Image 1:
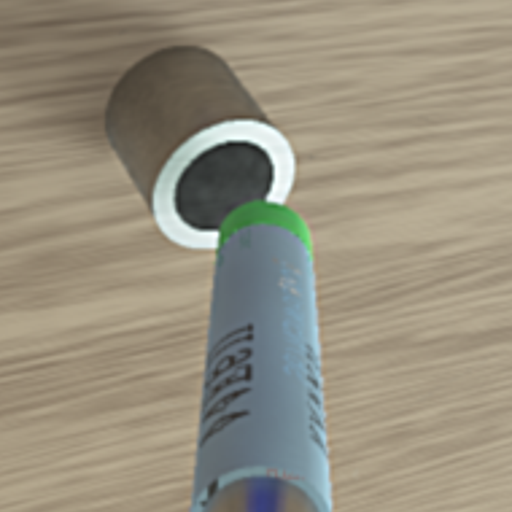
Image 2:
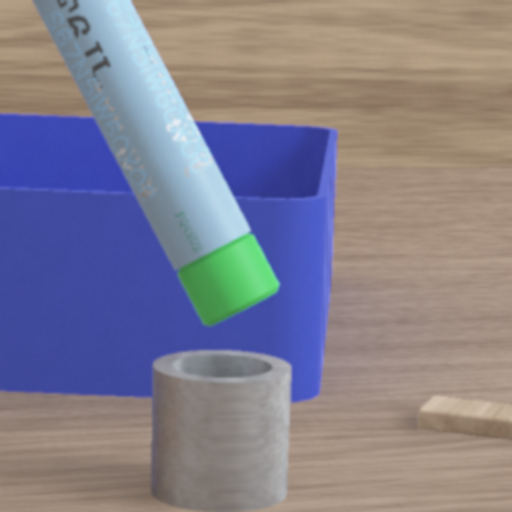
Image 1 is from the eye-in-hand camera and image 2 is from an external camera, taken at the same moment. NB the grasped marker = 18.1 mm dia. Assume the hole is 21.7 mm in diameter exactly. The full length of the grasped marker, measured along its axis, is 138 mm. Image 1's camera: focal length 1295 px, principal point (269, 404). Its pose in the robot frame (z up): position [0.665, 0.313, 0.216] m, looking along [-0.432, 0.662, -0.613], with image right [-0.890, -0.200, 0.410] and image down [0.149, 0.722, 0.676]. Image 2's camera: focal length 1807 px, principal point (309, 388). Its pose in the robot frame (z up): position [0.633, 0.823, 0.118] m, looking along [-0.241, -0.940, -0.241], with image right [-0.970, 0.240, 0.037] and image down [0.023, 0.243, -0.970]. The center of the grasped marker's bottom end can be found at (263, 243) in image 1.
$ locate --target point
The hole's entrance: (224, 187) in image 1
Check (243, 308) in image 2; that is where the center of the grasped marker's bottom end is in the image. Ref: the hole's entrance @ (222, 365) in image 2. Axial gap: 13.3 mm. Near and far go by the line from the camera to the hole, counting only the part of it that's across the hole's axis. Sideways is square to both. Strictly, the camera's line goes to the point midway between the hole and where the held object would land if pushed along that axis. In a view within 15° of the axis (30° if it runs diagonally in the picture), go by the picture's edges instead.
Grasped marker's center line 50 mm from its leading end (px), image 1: (262, 357)
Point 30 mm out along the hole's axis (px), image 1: (289, 281)
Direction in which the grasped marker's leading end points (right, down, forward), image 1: [0.00, -0.47, 0.88]
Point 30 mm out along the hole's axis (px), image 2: (225, 227)
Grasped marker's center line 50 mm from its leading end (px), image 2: (131, 96)
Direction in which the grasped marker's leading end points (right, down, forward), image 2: [0.46, 0.88, 0.09]
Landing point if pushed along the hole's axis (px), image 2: (241, 369)
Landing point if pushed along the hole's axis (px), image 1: (236, 203)
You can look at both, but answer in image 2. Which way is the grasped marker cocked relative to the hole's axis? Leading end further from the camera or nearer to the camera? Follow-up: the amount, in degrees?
Nearer, 10 degrees
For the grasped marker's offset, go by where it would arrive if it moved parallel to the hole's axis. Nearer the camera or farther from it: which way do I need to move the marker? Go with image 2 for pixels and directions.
Farther from it.
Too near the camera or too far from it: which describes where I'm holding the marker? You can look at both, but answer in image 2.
Too near the camera.
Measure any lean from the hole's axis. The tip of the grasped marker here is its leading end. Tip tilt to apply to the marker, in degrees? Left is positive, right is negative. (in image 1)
+12°
